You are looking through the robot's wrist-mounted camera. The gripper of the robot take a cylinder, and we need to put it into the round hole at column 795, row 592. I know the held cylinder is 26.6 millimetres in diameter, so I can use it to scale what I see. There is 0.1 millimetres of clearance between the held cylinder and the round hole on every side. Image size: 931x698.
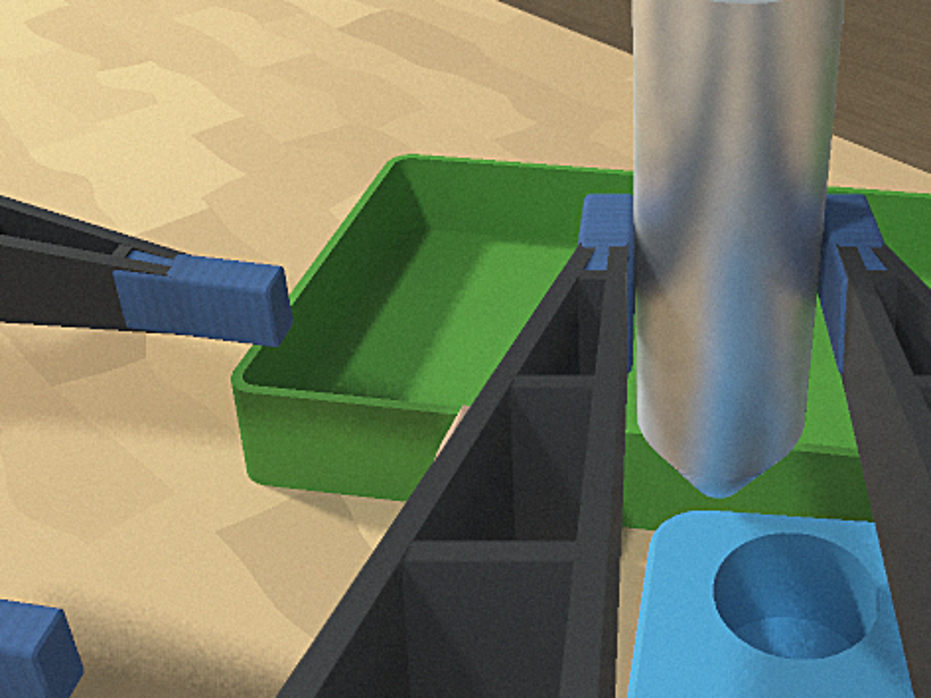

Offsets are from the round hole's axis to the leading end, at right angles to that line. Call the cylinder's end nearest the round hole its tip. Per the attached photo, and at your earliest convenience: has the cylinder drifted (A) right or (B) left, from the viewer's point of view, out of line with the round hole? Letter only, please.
B
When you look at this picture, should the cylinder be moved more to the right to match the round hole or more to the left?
right
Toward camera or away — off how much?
8.5 mm away from the camera.
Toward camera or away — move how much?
8.5 mm toward the camera.
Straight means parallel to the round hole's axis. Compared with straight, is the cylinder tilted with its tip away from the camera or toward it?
It's tilted with its tip away from the camera.
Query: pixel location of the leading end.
x=718, y=477
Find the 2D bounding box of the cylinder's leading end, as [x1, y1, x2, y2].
[692, 458, 743, 497]
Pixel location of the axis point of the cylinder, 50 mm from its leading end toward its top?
x=727, y=242
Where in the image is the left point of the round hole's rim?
x=713, y=586
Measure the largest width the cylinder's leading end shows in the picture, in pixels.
50 px
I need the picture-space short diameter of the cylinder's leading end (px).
40 px
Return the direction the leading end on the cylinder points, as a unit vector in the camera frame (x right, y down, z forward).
[0.00, 0.83, 0.56]
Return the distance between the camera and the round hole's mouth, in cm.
22.7 cm
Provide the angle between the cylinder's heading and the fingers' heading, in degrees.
74°
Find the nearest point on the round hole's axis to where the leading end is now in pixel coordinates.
x=800, y=520
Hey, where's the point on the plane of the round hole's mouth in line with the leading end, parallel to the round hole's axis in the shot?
x=716, y=548
